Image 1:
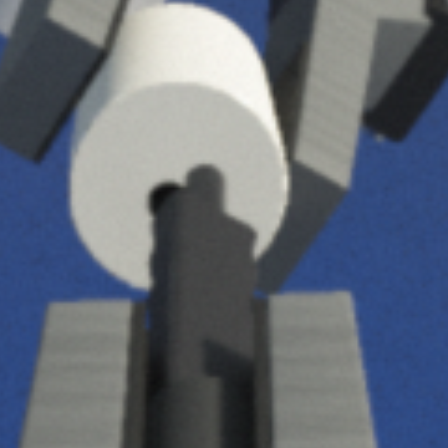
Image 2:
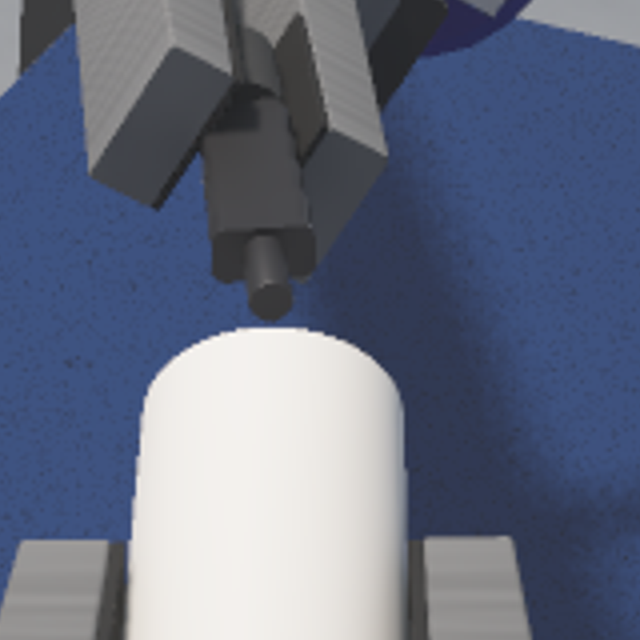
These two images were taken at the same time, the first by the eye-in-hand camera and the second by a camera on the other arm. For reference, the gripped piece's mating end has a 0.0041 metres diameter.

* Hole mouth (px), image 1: (168, 202)
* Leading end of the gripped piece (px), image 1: (204, 180)
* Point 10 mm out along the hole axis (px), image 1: (169, 231)
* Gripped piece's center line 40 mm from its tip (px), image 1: (200, 438)
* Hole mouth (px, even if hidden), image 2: (274, 433)
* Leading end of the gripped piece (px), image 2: (271, 302)
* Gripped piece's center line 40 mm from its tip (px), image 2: (242, 114)
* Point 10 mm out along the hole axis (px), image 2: (276, 351)
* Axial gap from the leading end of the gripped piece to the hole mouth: 10 mm
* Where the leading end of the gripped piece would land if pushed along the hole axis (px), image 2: (268, 384)
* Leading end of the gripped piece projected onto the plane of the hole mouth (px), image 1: (202, 154)
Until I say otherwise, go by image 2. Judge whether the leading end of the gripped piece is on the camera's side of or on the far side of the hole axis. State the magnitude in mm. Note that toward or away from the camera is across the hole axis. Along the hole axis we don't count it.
Camera's side, 6 mm
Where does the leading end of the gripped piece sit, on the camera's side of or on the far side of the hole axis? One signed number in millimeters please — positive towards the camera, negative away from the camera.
+6
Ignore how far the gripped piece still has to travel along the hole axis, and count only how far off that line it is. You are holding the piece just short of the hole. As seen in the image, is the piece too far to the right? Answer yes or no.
No
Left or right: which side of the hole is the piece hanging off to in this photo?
left
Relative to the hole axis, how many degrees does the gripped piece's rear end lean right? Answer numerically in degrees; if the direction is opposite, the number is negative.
-5
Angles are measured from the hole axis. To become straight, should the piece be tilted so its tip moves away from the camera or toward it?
It should be tilted so its tip moves away from the camera.
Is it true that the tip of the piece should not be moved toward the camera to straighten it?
Yes
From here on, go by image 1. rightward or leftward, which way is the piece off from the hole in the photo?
rightward
